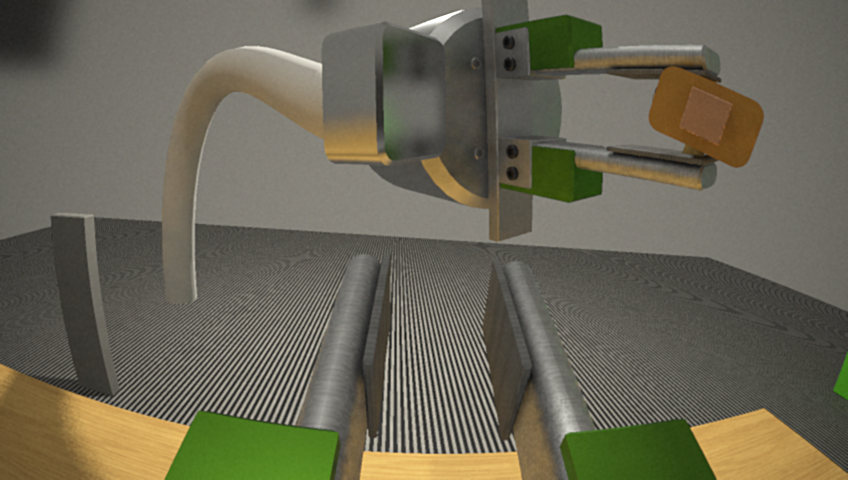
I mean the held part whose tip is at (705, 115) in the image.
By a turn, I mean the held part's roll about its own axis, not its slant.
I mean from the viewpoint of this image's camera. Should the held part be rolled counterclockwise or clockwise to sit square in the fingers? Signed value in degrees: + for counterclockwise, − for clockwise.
+18
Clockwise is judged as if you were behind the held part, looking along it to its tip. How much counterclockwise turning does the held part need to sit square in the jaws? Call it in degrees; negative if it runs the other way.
-18
